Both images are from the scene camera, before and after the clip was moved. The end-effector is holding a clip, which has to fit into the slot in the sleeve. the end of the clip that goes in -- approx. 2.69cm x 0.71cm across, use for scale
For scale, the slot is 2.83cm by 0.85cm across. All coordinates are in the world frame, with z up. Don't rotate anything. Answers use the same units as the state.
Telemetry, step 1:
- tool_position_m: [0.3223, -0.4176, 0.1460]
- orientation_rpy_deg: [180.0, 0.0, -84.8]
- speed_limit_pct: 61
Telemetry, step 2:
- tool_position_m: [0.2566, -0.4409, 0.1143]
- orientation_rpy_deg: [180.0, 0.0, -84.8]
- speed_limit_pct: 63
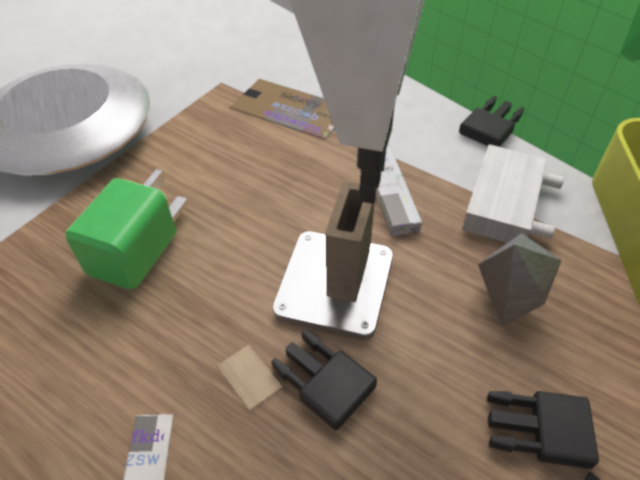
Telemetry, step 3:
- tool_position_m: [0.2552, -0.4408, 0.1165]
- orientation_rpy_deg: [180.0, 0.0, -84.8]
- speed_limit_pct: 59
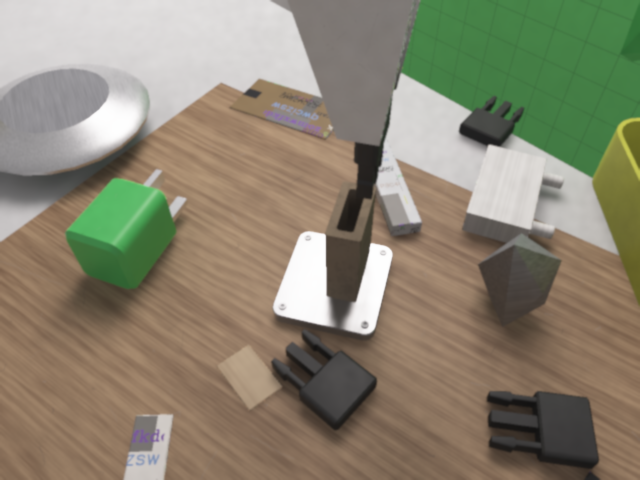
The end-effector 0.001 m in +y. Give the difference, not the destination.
[0.0000, 0.0010, 0.0000]
